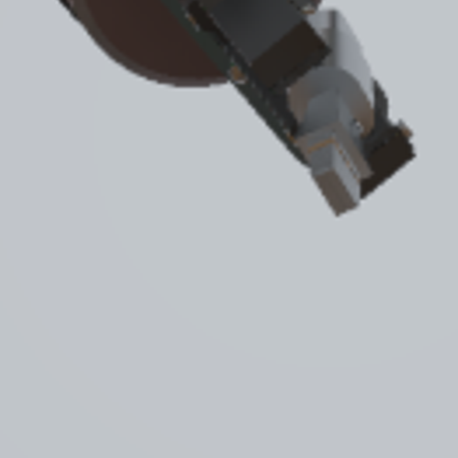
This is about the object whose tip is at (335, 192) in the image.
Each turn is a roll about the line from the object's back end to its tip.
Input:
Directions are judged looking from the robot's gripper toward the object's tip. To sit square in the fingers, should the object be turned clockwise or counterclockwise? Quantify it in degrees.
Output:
clockwise, 8°
